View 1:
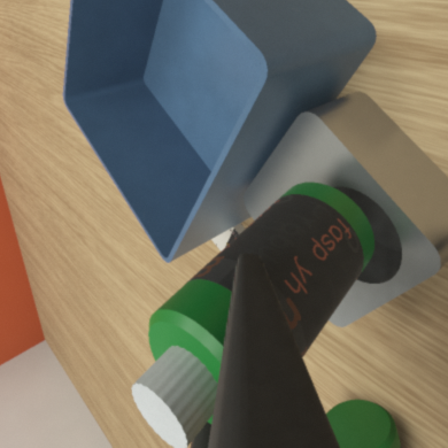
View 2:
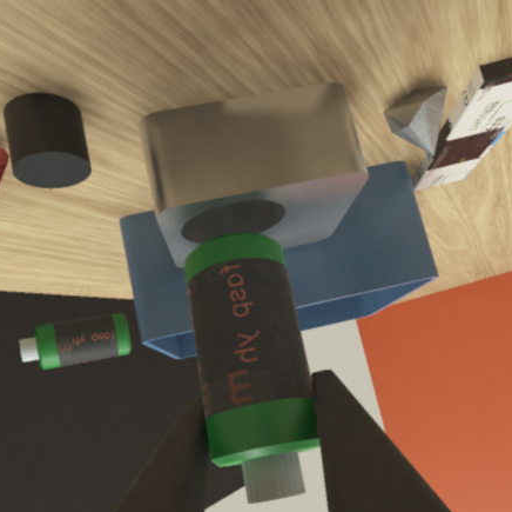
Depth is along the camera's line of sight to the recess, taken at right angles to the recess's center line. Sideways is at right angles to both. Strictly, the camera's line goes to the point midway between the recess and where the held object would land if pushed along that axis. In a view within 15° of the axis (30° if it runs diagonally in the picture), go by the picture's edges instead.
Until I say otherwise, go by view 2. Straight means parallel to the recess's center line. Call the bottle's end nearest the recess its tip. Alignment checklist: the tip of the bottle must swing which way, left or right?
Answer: left

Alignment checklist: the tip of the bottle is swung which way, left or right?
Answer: right

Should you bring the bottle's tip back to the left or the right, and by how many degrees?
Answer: The left, 2°

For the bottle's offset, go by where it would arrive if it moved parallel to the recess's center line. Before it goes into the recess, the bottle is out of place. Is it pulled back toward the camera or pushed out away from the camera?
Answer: Pushed out

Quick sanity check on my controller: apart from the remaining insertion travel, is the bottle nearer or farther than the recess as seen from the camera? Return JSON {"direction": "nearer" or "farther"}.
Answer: {"direction": "farther"}

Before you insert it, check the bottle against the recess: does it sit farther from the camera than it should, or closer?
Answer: Farther

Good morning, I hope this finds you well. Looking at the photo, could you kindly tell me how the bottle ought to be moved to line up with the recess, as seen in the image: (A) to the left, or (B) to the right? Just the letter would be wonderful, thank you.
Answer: B

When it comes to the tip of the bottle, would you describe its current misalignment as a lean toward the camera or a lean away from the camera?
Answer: Away

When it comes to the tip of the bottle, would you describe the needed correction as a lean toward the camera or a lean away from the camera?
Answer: Toward
